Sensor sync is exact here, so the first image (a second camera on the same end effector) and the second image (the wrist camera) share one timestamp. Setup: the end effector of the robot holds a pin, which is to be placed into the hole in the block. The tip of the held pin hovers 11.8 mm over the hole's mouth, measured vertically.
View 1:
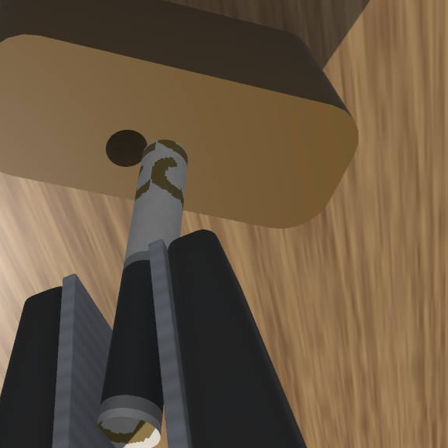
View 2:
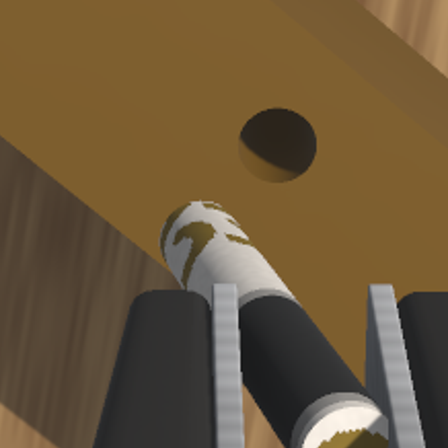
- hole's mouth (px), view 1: (126, 148)
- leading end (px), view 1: (164, 158)
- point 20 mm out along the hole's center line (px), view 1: (135, 233)
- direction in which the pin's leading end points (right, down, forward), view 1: [0.15, -0.73, 0.66]
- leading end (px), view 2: (198, 239)
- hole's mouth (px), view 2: (277, 145)
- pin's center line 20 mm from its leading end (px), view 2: (268, 338)
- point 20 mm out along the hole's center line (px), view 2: (288, 242)
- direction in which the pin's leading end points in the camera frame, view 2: [-0.20, -0.23, 0.95]
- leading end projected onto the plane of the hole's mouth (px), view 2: (198, 182)
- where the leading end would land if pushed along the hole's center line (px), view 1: (156, 113)
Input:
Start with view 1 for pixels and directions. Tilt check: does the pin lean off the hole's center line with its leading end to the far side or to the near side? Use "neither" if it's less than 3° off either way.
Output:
near side
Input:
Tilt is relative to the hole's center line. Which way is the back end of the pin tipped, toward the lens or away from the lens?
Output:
Away from the lens
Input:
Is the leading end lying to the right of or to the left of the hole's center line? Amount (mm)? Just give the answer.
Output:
right, 5 mm
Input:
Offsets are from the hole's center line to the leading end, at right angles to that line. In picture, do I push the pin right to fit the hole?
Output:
No
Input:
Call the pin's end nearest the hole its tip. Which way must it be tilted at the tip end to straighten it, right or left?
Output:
left
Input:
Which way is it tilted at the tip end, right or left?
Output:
right
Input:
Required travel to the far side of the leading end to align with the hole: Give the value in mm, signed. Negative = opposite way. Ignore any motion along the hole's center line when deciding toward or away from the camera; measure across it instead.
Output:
5
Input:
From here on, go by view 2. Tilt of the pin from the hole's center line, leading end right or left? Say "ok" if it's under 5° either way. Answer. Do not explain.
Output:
left
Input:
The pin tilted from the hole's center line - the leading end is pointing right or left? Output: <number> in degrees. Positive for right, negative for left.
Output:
-12.2
